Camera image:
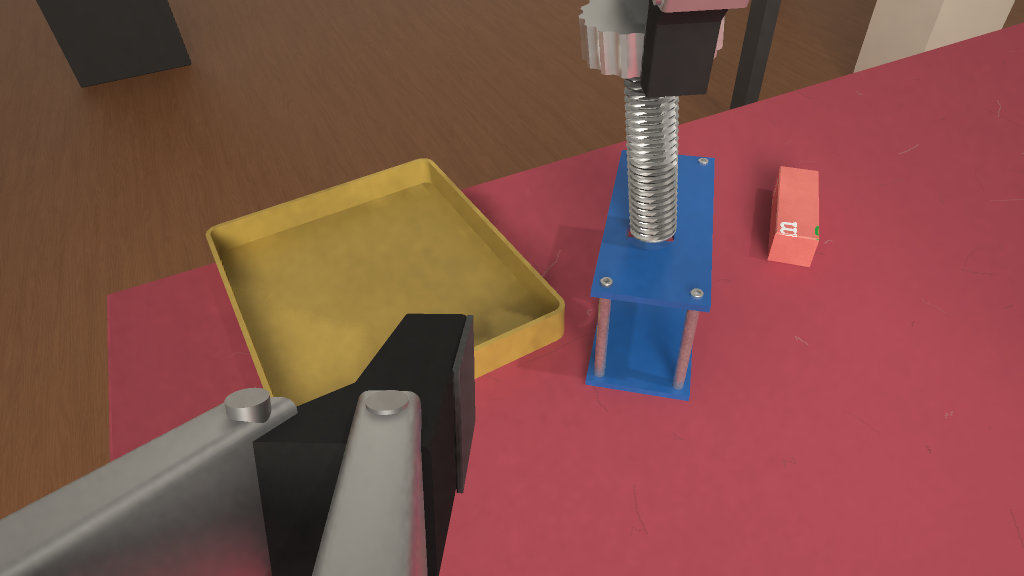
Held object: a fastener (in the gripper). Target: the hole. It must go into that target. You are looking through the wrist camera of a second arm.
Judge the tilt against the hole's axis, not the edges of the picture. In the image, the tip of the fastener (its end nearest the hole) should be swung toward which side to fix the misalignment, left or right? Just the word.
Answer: left

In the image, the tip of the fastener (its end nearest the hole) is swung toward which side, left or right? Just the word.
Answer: right

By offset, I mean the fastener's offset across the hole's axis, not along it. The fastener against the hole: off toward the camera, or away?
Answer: toward the camera

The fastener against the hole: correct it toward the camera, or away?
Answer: away

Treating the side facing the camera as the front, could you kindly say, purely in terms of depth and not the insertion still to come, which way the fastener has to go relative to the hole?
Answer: Toward the back

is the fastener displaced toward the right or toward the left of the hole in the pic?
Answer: toward the right
